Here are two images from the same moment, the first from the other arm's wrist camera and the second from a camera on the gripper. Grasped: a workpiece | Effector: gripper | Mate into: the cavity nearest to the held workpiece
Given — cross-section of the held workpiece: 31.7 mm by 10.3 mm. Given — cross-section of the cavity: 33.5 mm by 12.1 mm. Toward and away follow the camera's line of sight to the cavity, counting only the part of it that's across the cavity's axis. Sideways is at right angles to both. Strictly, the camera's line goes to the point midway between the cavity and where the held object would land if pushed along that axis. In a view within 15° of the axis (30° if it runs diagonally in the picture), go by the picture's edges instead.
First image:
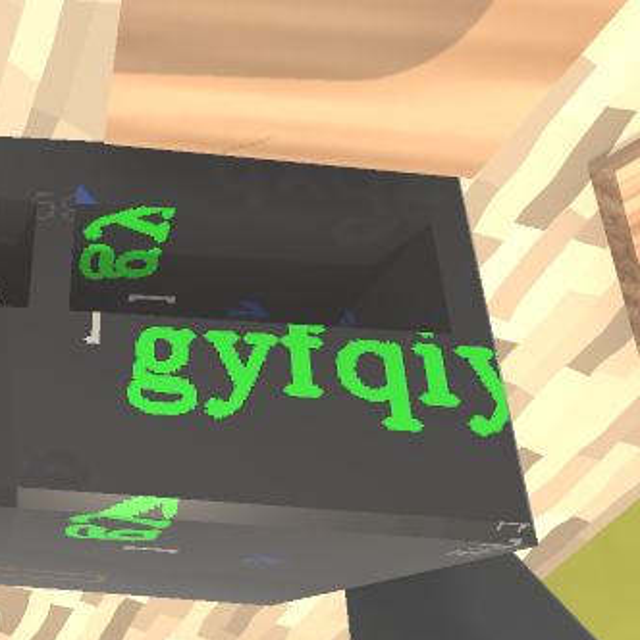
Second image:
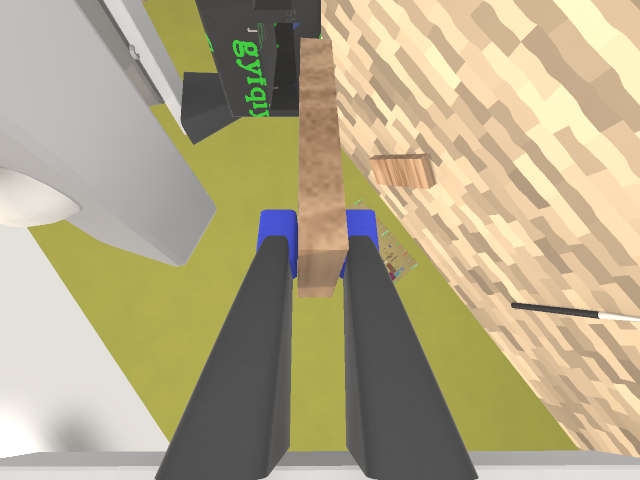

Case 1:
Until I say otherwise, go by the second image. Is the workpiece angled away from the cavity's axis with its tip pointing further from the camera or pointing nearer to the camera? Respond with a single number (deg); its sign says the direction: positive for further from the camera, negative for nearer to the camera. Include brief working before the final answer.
If it were straight, the workpiece would be seen about 35° from end-on
It's seen about 34° from end-on
Its rear end leans 35 - 34 = 1° nearer to the camera, so its tip points further from the camera
=> 1
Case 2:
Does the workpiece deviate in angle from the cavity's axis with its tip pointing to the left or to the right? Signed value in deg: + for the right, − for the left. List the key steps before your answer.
Tip at (313, 83)
50 mm back along its center line: (316, 189)
If it were straight, that would be at (311, 191)
The difference has a component of 3.9 px to the right
At about 3.38 px/mm, that's 3.9 / 3.38 = 1.2 mm
Its rear end leans asin(1.2 / 50) = 1° that way, so its tip points to the left
=> -1
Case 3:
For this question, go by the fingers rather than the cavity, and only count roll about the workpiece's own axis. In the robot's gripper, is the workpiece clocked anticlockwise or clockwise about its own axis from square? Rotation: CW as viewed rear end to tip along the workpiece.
clockwise
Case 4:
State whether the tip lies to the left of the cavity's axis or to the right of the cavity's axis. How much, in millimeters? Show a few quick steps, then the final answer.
Tip at (313, 83), cavity at (280, 72)
Gap along the axis ≈ 4.6 mm
Pushed straight in, it lands at (313, 75)
Its miss has a component of 33.4 px to the right
Scale that way ≈ 2.66 px/mm
Offset = 33.4 / 2.66 = 12.6 mm
=> 12.6 mm right
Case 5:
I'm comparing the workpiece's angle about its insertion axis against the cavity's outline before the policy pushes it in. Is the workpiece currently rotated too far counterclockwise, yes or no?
No.
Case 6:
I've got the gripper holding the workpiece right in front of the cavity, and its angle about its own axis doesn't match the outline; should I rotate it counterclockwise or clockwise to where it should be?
Rotate it 4° counterclockwise.
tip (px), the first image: (282, 120)
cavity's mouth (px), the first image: (254, 265)
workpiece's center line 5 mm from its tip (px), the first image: (306, 66)
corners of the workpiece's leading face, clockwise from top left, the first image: (114, 67), (458, 96), (471, 180), (103, 145)
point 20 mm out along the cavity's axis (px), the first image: (380, 46)
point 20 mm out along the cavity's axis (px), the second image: (276, 108)
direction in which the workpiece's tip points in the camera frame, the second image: [-0.03, -0.88, 0.48]
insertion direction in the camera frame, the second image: [0.00, -0.88, 0.47]
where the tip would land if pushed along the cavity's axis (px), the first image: (263, 161)
